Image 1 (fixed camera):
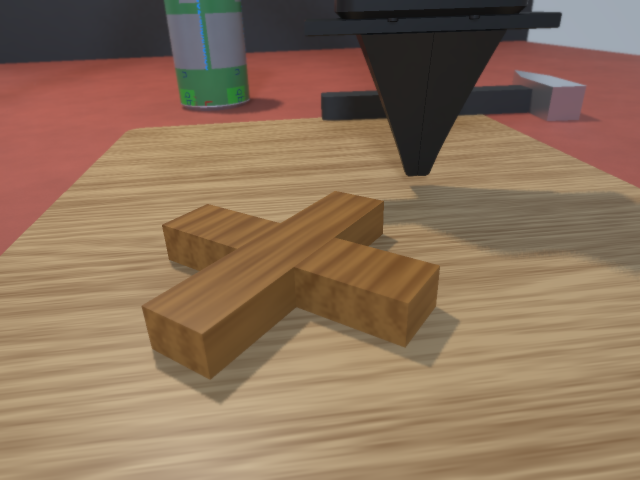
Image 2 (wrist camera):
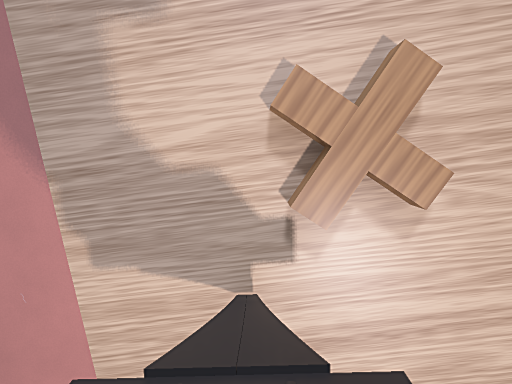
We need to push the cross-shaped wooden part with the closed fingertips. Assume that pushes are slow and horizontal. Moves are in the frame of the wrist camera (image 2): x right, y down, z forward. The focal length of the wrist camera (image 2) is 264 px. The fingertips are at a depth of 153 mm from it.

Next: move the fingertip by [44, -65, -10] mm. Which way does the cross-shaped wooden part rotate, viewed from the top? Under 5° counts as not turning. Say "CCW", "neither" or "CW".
neither

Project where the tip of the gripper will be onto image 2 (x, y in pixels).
[327, 185]
